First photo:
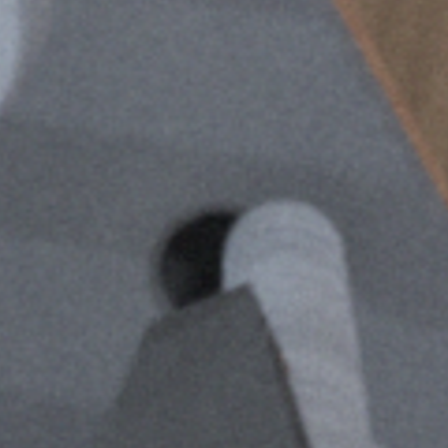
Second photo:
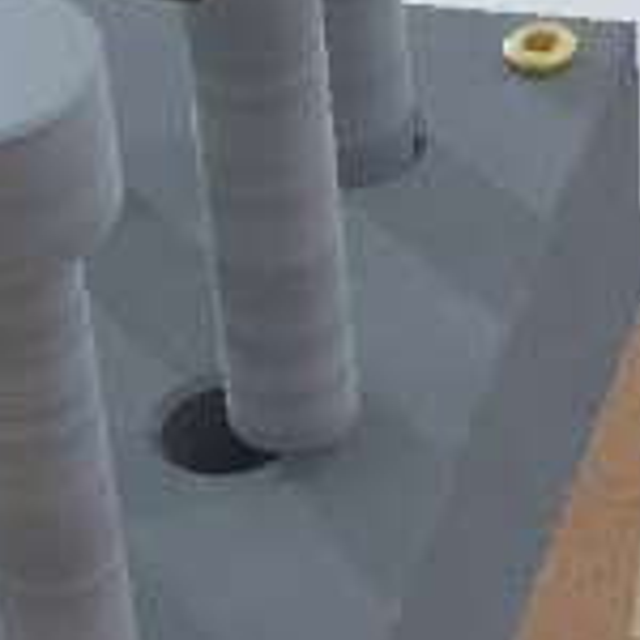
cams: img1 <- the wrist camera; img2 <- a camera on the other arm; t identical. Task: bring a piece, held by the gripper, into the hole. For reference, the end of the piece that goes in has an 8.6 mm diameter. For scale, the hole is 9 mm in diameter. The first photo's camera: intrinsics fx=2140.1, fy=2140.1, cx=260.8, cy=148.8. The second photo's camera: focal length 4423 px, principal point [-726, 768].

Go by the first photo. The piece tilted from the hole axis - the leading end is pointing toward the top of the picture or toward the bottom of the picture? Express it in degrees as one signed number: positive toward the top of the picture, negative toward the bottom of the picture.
0
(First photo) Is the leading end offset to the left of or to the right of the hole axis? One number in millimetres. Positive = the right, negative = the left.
4.7
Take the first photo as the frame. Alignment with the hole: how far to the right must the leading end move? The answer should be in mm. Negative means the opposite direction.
-4.7
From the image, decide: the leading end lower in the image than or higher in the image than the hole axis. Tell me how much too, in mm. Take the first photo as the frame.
higher, 1.9 mm
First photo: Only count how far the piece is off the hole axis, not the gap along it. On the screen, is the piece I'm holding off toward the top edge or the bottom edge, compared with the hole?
top
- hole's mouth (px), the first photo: [219, 273]
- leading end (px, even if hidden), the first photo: [284, 254]
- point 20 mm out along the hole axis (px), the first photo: [213, 353]
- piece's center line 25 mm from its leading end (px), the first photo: [288, 356]
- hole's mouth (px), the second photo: [225, 422]
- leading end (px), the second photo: [294, 418]
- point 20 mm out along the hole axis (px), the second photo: [198, 197]
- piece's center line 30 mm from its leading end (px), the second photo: [256, 67]
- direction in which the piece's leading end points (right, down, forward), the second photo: [0.24, 0.68, 0.69]
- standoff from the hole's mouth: 1.8 mm
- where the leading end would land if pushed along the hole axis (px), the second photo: [296, 437]
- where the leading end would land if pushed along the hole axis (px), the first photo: [283, 248]
